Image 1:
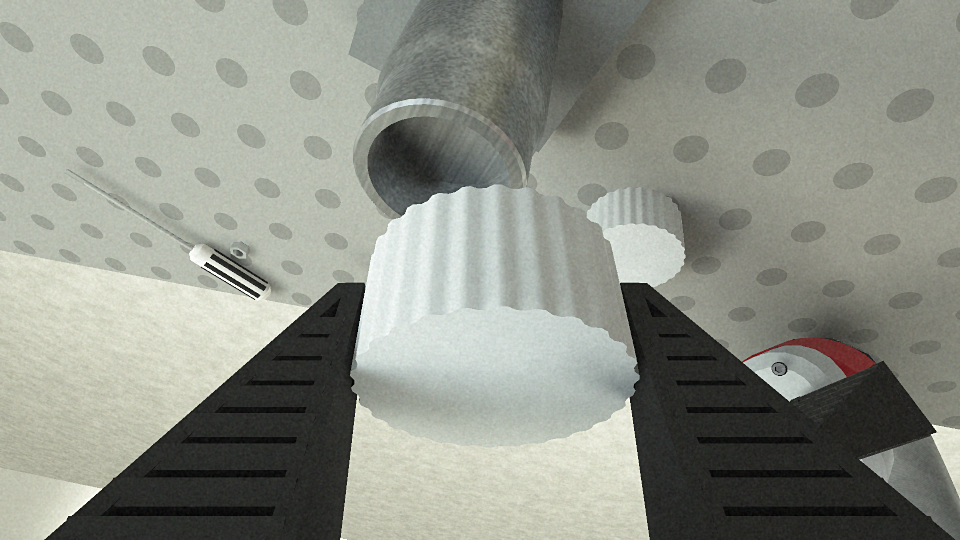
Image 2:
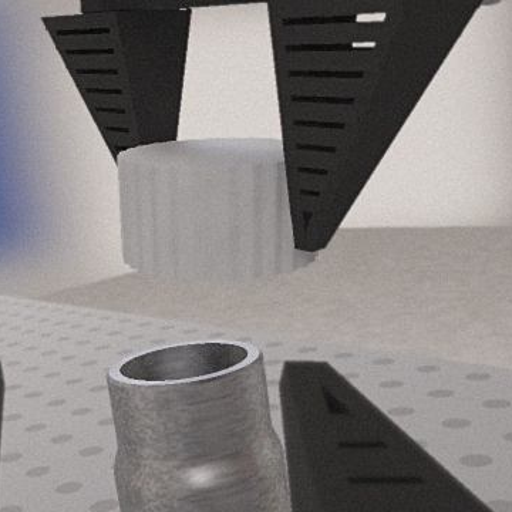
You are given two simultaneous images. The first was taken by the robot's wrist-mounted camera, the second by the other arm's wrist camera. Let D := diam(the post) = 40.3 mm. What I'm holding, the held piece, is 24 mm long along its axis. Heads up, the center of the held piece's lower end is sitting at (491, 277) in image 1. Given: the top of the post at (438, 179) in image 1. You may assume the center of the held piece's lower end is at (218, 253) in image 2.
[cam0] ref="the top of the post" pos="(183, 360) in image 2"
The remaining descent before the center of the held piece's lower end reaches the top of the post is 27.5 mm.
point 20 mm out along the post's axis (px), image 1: (416, 243)
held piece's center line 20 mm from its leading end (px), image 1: (493, 371)
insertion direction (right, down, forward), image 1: [0.17, -0.75, 0.64]
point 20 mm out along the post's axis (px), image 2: (172, 284)
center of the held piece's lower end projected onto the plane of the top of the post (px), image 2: (233, 366)
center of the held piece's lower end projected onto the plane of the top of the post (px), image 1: (510, 182)
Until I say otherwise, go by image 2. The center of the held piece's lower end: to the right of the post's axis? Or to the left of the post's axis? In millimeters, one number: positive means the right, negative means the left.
12
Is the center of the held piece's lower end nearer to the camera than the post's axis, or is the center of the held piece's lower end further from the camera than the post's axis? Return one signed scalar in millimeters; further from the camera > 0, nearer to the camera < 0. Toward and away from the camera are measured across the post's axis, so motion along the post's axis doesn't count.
-11
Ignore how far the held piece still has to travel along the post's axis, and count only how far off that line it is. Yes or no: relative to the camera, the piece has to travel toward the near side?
No
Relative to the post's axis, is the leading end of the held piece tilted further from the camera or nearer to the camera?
further
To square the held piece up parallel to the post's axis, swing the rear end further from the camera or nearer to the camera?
further
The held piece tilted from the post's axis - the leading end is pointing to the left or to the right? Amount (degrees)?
left, 7°
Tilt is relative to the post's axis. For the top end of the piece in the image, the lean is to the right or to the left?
right
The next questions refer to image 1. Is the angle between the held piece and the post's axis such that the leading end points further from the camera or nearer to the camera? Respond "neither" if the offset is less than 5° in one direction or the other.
neither
